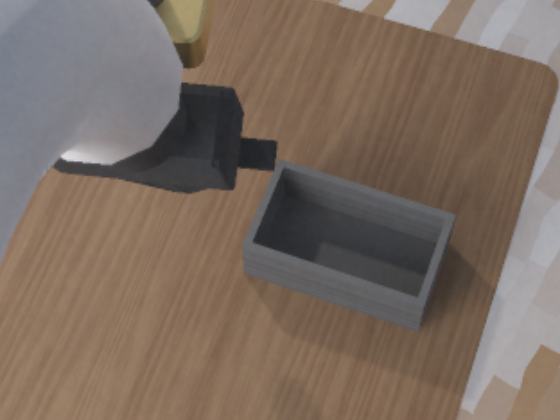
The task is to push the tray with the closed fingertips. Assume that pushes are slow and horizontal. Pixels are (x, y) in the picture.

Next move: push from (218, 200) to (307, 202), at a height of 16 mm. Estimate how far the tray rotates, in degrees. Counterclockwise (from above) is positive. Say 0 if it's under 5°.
-7
